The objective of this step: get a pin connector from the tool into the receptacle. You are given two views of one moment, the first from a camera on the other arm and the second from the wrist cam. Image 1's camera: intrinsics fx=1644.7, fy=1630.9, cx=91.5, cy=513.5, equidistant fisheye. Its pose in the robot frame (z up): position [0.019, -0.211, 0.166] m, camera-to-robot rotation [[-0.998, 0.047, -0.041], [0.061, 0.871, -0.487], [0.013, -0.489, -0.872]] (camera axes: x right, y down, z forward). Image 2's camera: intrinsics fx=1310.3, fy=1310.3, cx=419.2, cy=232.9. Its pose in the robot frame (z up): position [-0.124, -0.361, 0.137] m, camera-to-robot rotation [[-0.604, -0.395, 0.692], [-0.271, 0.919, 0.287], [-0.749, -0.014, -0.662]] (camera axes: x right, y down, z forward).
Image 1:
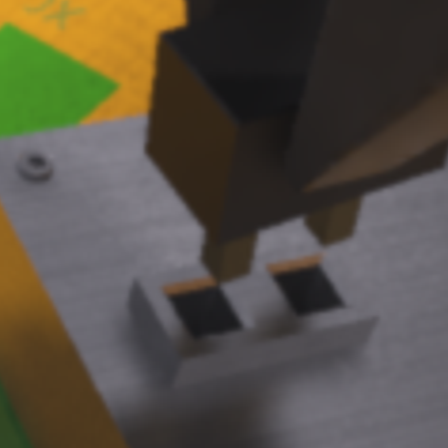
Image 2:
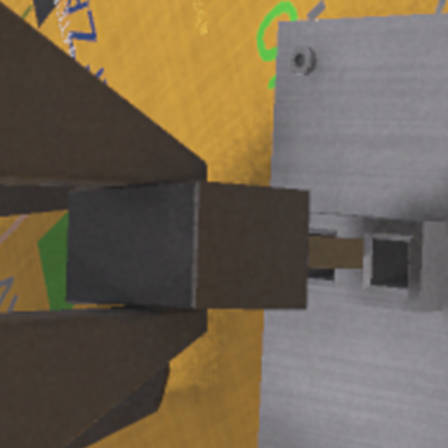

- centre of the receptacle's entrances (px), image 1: (260, 295)
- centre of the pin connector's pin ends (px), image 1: (277, 248)
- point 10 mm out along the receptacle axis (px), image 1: (287, 228)
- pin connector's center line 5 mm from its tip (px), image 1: (284, 214)
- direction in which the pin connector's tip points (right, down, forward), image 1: [-0.06, 0.54, 0.84]
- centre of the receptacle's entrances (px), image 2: (349, 260)
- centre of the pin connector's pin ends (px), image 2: (320, 254)
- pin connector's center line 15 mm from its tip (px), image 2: (220, 249)
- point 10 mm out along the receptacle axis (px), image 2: (294, 261)
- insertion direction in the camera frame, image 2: [0.61, 0.00, 0.79]
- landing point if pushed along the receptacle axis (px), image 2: (352, 253)
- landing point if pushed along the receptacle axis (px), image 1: (261, 288)
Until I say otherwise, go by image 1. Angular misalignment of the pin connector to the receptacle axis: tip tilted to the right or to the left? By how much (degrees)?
7° right
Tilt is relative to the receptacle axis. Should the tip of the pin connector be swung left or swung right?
It should be swung left.
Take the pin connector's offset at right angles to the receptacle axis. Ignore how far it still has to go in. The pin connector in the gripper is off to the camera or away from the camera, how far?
Away from the camera, 1.0 mm.
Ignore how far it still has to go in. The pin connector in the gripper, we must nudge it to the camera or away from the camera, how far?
To the camera, 1.0 mm.
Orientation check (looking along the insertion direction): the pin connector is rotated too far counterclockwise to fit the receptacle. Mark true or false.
True
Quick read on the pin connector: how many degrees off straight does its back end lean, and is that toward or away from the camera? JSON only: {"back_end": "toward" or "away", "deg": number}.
{"back_end": "toward", "deg": 3}
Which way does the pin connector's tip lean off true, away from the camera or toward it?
Away
